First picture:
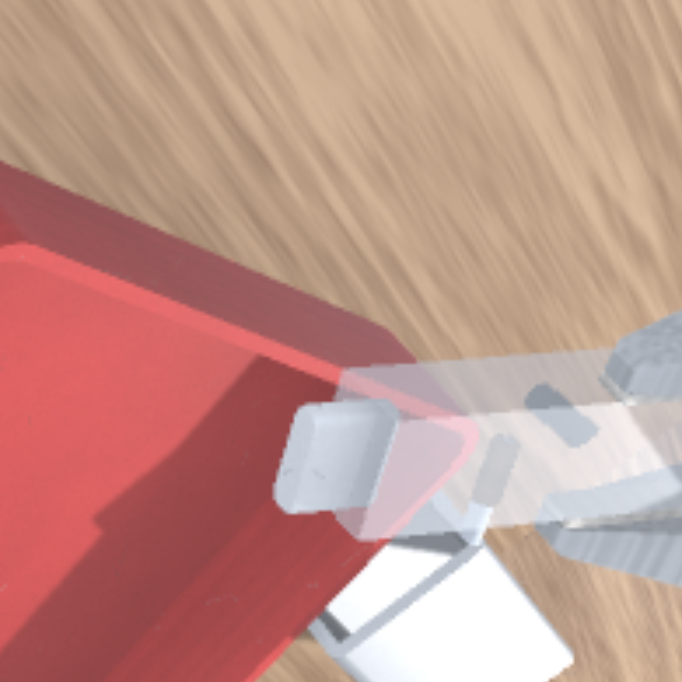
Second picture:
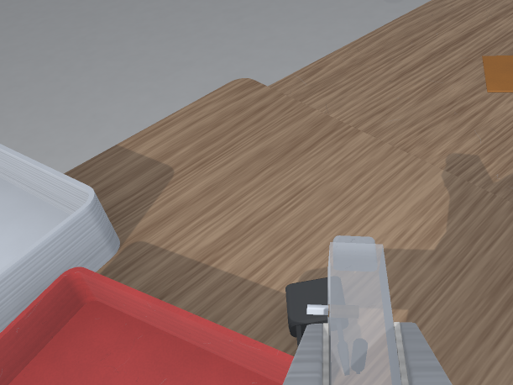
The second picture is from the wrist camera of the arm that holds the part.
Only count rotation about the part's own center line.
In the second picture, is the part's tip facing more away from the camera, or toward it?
away
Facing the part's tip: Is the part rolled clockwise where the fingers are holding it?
no
